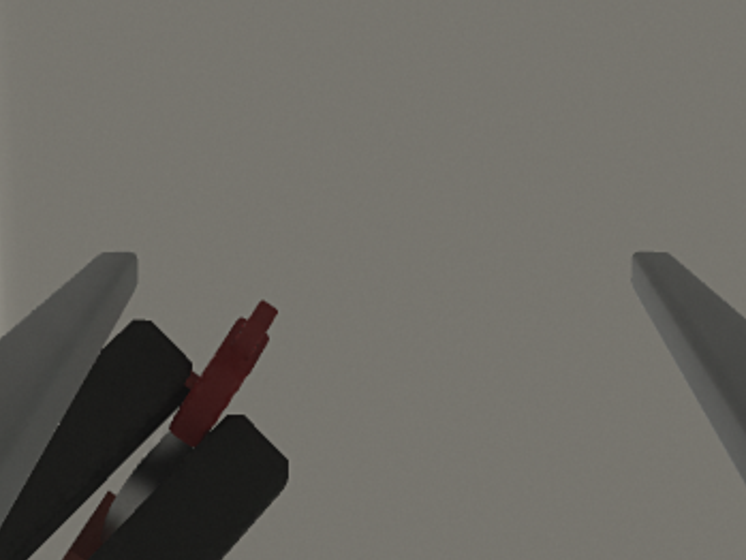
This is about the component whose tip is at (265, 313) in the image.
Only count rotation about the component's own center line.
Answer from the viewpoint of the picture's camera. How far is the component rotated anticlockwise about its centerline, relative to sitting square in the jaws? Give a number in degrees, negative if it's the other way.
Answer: +14

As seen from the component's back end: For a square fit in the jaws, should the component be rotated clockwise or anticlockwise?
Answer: Anticlockwise

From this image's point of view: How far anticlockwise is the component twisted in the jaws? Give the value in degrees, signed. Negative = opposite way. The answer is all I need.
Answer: +14

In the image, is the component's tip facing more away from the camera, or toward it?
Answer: Toward

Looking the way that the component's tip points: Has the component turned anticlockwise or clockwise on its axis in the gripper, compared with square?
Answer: Clockwise
